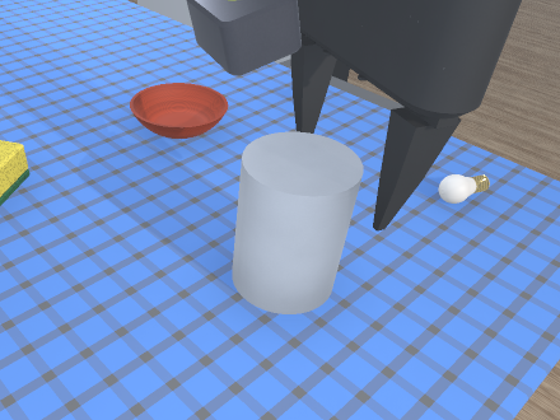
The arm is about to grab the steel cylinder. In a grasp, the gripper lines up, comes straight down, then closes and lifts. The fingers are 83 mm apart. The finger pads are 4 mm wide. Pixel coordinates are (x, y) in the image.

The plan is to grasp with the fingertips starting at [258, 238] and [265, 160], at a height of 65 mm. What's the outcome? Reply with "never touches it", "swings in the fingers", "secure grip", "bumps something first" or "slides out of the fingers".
slides out of the fingers
